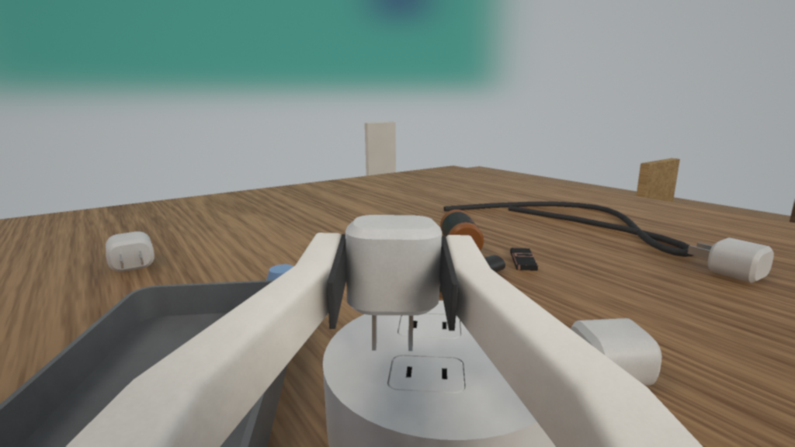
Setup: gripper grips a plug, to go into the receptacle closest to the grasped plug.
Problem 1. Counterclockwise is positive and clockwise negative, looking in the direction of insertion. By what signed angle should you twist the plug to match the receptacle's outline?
-6°
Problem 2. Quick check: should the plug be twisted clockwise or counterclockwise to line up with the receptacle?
clockwise
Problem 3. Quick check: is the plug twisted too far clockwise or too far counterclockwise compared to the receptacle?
counterclockwise
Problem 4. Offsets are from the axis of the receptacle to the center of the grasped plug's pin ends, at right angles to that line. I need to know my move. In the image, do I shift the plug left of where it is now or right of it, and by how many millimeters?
Right of it, 12 mm
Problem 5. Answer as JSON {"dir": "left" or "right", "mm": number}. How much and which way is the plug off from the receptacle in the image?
{"dir": "left", "mm": 12}
